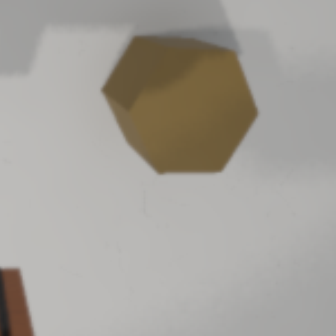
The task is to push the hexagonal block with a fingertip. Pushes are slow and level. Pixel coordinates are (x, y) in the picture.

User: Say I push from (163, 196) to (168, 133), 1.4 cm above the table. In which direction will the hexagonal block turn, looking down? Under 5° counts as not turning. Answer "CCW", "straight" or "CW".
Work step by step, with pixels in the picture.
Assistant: In the picture, it goes mostly up.
The center of mass is at (177, 101). Projected to the push's height, it's at (171, 97).
The push's line passes through the center of mass.
Pushing up, through the center of mass, slides it with almost no turn.
Answer: straight
